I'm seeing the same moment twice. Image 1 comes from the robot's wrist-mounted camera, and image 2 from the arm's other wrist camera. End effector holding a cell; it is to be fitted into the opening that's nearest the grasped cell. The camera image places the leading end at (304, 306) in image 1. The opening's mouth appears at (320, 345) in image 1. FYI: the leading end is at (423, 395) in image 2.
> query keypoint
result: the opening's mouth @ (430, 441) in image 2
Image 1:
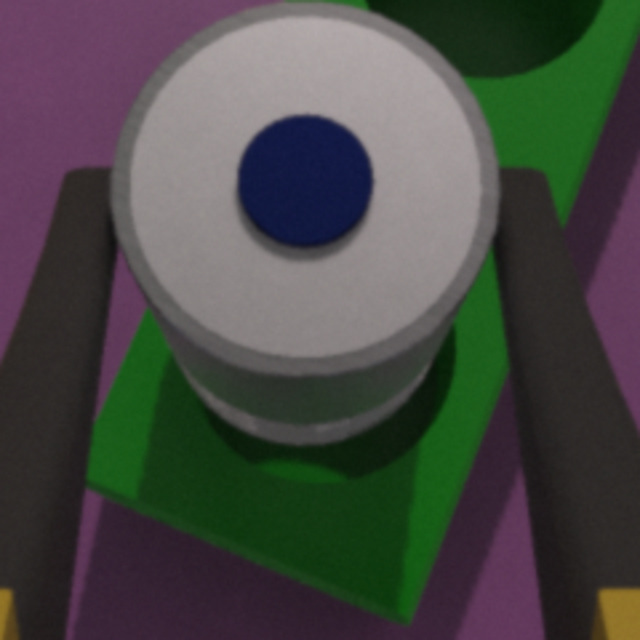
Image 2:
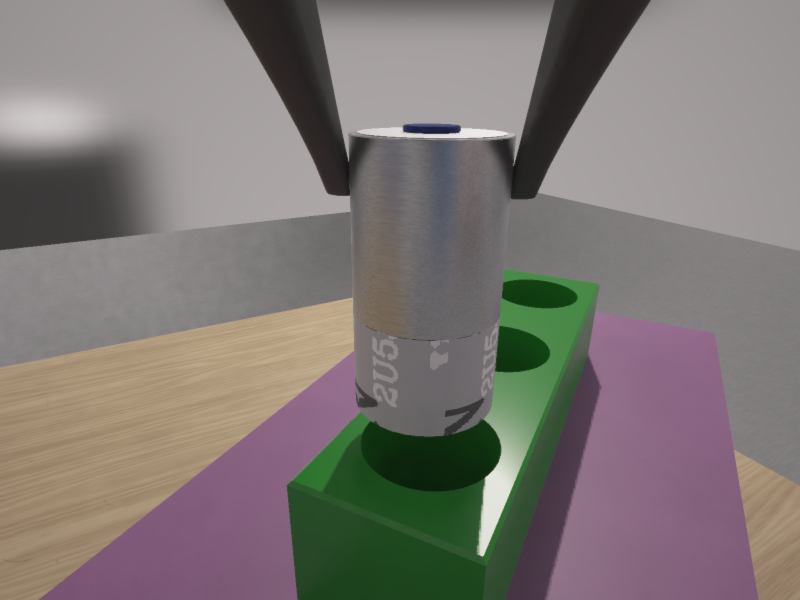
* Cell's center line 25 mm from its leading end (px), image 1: (304, 266)
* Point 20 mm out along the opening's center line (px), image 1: (322, 319)
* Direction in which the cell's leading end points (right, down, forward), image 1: [0.00, 0.25, 0.97]
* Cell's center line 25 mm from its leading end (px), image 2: (426, 300)
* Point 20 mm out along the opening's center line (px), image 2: (433, 369)
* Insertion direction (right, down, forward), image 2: [-0.01, 0.93, 0.37]
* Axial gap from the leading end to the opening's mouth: 11.0 mm
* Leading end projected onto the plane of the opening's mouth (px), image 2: (422, 433)
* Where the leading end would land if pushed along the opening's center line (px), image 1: (304, 321)
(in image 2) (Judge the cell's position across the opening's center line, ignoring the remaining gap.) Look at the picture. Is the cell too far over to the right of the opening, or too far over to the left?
left
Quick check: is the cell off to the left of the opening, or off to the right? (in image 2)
It's off to the left.
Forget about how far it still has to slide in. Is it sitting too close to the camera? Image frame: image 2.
No
